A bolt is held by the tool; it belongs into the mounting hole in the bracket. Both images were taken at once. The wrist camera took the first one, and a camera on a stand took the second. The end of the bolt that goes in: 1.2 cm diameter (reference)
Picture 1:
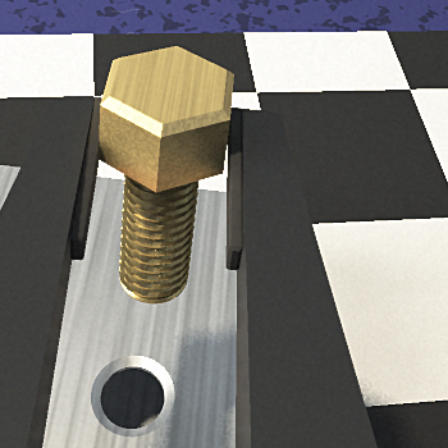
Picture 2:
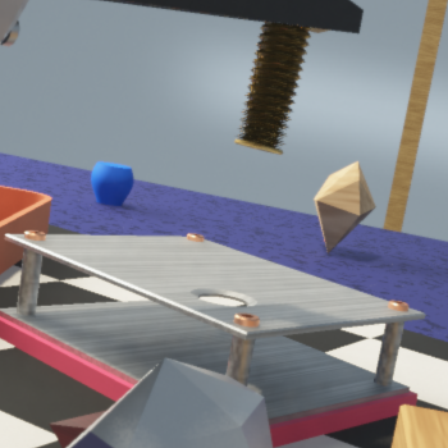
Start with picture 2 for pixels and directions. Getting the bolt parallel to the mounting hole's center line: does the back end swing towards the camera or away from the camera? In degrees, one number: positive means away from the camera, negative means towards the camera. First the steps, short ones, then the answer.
If it were straight, the bolt would be seen about 87° from end-on
It's seen about 92° from end-on
Its back end leans 92 - 87 = 5° away from the camera, so its tip points towards the camera
Answer: -5

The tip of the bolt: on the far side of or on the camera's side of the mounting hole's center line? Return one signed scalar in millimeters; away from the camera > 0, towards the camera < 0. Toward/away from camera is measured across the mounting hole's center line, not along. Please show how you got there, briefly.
Picture 2: tip at (258, 149), mounting hole at (224, 297)
Picture 1: tip at (153, 277), mounting hole at (132, 394)
Let g be the gap along the axis, d the offset away from picture 2's camera, and s the offset to the right in picture 2
s ≈ 2.2 mm
In picture 2 it looks 35.0 mm out along the axis: 0.98 g + 0.22 d = 35.0
In picture 1 it looks 2.0 mm across the axis (right is positive): -0.63 d + 0.78 s = 2.0
Solving: g = 35.8 mm, d = -0.5 mm
Answer: -0.5

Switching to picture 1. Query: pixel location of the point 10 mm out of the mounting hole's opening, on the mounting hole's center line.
(135, 366)

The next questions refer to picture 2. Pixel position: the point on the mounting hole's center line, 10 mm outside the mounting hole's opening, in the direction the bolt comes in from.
(230, 256)

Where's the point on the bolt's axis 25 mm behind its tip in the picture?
(283, 41)

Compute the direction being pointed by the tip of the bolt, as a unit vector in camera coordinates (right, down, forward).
[-0.24, 0.96, 0.11]

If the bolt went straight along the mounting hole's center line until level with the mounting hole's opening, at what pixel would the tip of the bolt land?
(233, 299)

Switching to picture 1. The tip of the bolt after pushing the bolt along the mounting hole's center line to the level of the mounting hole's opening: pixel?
(143, 390)
